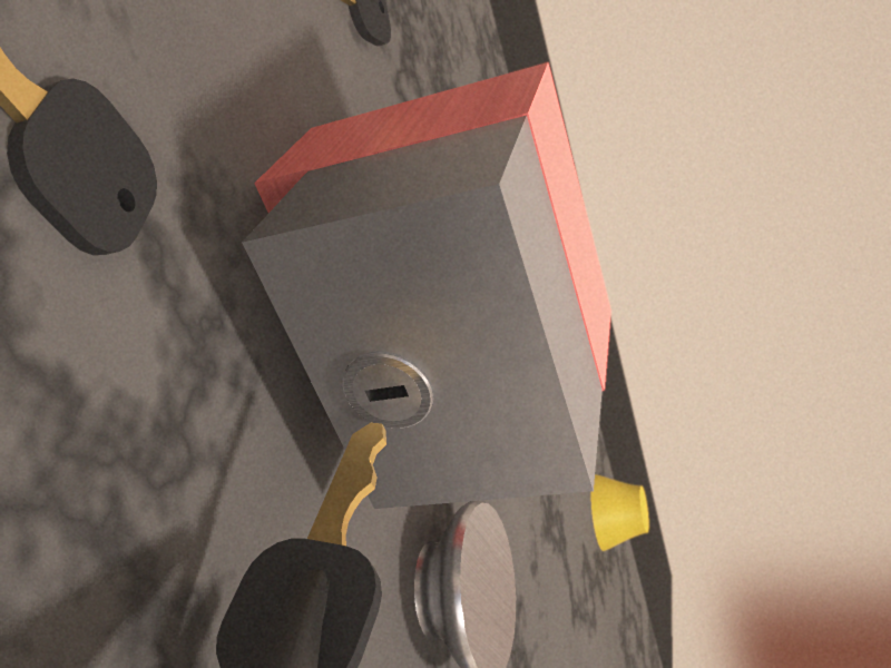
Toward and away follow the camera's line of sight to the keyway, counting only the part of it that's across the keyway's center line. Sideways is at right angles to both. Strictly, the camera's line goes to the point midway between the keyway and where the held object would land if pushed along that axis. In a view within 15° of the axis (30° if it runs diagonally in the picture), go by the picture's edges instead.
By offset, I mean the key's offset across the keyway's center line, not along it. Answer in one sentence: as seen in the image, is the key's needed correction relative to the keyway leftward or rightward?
Its needed correction is leftward.
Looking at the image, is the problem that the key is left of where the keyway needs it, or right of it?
It's right of it.
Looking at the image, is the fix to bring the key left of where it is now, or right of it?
The fix is to bring it left.
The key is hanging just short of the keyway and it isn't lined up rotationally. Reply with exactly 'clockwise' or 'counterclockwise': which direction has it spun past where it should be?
clockwise
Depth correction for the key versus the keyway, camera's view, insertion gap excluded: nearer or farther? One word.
nearer
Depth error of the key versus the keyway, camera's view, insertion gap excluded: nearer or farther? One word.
farther
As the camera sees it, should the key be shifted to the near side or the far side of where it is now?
the near side
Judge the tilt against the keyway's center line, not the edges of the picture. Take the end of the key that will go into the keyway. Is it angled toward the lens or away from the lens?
Toward the lens
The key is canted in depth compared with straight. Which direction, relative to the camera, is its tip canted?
Toward the camera
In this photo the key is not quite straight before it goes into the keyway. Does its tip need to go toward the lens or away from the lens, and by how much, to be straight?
Away from the lens, 17.5°
